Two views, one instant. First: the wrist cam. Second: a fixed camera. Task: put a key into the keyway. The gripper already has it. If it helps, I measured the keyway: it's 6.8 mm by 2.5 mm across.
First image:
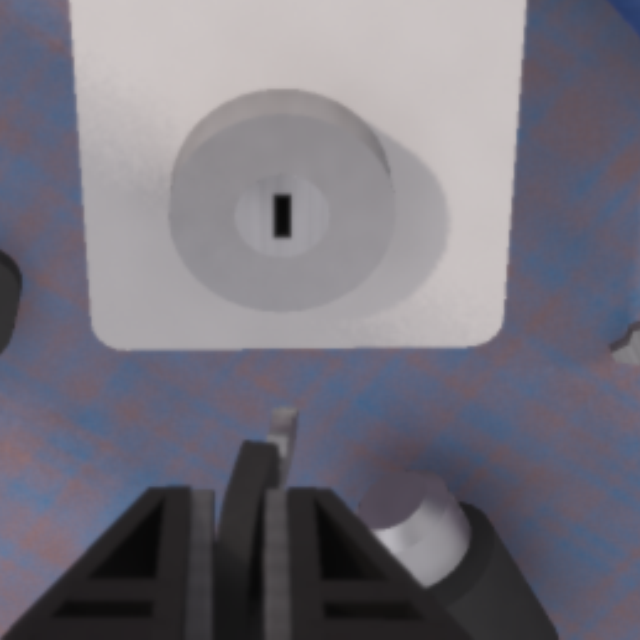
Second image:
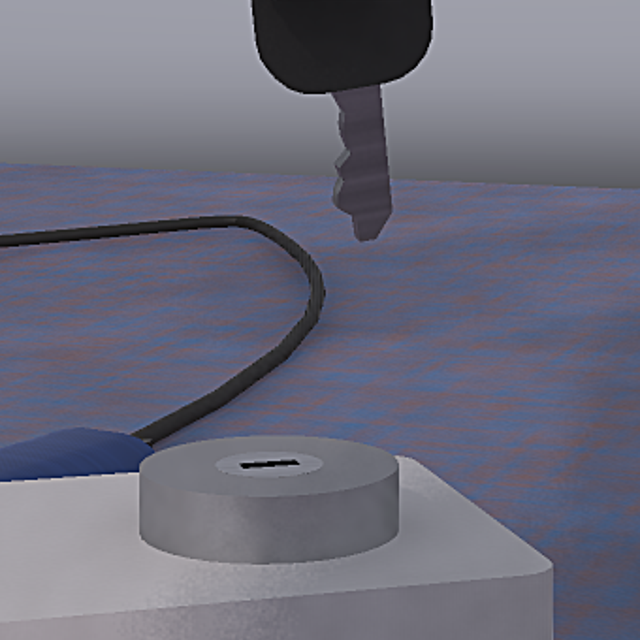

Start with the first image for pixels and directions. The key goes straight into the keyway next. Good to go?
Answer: Not yet. Swing the key's back end 9° right and 9° to the far side, pivoting on its tip. Move the key 11.8 mm to the near side. Then guide it straight in.
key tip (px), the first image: (288, 414)
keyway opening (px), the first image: (282, 216)
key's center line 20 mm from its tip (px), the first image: (261, 510)
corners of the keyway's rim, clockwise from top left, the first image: (272, 193), (291, 193), (291, 238), (272, 238)
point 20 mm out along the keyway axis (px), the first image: (285, 300)
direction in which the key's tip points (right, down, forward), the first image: [0.16, -0.25, 0.96]
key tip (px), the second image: (365, 237)
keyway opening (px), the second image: (269, 464)
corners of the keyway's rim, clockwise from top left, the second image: (238, 464), (294, 460), (300, 464), (243, 469)
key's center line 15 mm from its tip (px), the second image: (353, 116)
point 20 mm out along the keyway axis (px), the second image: (268, 295)
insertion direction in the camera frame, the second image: [0.00, 0.99, 0.11]
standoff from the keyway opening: 26.3 mm
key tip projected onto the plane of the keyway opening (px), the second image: (365, 457)
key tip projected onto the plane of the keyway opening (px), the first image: (283, 291)
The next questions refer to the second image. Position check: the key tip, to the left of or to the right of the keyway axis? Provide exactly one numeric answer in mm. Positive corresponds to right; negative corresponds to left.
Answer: 11.3
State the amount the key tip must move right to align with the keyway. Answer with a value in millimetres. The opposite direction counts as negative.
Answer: -11.3
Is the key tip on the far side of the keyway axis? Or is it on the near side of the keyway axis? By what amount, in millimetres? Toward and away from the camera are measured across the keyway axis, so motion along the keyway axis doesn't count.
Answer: 3.3 mm to the far side
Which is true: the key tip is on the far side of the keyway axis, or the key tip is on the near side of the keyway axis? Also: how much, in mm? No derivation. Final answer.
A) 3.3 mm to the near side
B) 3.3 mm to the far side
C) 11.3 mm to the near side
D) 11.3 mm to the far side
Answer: B
